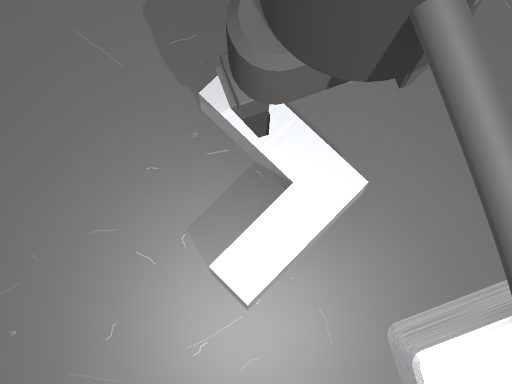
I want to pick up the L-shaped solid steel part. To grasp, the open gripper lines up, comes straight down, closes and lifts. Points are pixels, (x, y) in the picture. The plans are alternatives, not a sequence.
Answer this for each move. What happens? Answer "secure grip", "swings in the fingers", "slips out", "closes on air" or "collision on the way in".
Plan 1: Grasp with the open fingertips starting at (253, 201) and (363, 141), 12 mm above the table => secure grip
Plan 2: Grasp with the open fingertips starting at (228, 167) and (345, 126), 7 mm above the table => swings in the fingers
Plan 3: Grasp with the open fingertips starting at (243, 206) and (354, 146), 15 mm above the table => secure grip
